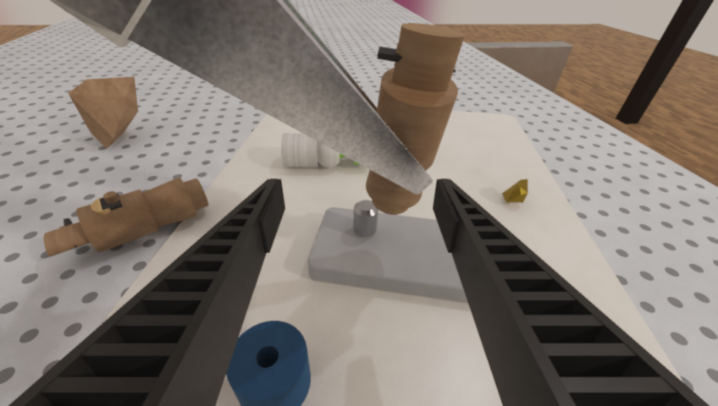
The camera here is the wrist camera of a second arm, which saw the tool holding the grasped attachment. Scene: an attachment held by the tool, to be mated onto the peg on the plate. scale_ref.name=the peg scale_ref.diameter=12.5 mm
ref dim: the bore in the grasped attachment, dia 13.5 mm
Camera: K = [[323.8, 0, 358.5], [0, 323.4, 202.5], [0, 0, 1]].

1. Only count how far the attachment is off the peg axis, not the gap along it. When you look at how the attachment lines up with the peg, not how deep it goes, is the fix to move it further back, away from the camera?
Yes

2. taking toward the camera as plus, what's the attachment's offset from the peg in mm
+9.9 mm

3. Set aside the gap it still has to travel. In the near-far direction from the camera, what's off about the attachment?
It's too near the camera.

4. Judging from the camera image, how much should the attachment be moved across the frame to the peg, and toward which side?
11.3 mm toward the left

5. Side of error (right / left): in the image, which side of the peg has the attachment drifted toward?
Right

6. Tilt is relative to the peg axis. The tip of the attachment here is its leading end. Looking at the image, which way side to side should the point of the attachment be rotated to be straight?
Right

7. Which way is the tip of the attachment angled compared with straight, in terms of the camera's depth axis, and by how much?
Away from the camera, 10°

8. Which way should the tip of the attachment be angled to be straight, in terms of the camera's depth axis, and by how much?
Toward the camera, 10°
